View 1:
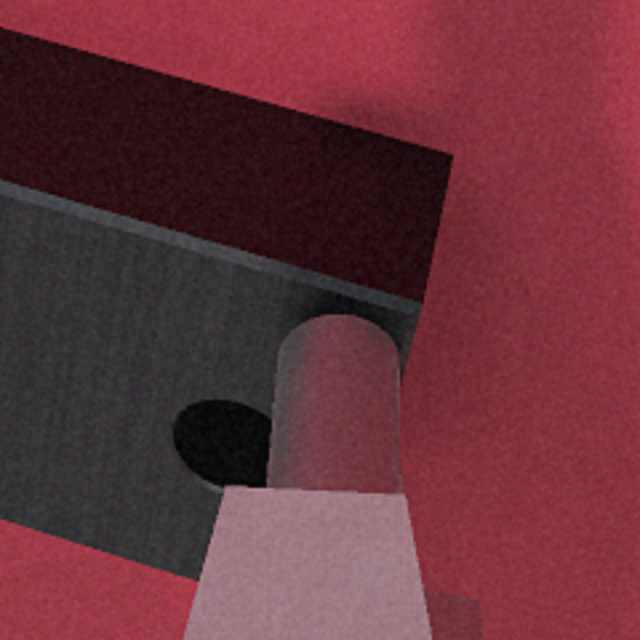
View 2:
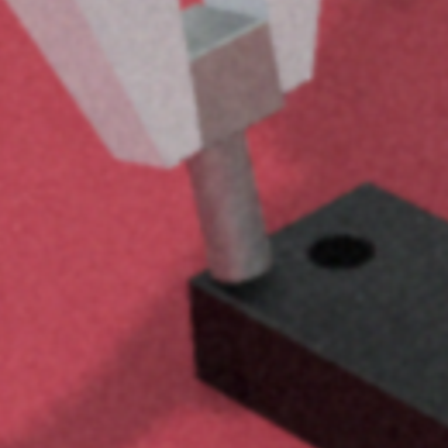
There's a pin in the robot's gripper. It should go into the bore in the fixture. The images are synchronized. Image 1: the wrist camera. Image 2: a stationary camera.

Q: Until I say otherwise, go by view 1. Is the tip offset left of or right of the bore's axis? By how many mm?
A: 6.2 mm right
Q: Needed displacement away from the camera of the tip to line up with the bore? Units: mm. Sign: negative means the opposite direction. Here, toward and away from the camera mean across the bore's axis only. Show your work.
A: View 1: tip at (338, 361), bore at (230, 449)
View 2: tip at (241, 265), bore at (341, 250)
Let g be the gap along the axis, d the offset away from view 1's camera, and s the offset to the right in view 1
s ≈ 6.2 mm
In view 1 it looks -8.2 mm out along the axis: 0.78 g + 0.63 d - 0.02 s = -8.2
In view 2 it looks -14.8 mm across the axis (right is positive): 0.77 d - 0.64 s = -14.8
Solving: g = 1.0 mm, d = -14.1 mm
=> 14.1
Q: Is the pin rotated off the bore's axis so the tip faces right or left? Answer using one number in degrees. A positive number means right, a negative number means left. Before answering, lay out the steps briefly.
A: Tip at (338, 361)
10 mm back along its center line: (334, 474)
If it were straight, that would be at (309, 470)
The difference has a component of 25.2 px right
At about 14.27 px/mm, that's 25.2 / 14.27 = 1.8 mm
Its back end leans asin(1.8 / 10) = 10° that way, so its tip points left
=> -10
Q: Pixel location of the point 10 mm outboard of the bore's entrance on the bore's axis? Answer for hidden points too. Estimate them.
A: (193, 559)
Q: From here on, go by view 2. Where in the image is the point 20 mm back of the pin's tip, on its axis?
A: (214, 142)
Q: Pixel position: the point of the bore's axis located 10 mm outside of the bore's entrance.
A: (338, 192)
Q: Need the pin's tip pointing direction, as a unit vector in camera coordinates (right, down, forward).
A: [0.20, 0.84, 0.51]
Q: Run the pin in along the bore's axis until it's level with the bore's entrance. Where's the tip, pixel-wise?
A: (241, 271)
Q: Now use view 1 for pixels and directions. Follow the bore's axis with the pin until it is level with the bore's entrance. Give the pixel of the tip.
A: (341, 351)
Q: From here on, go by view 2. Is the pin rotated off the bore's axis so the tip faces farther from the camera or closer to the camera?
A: closer
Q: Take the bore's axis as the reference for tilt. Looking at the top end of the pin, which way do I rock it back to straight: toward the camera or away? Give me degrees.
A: Toward the camera, 7°
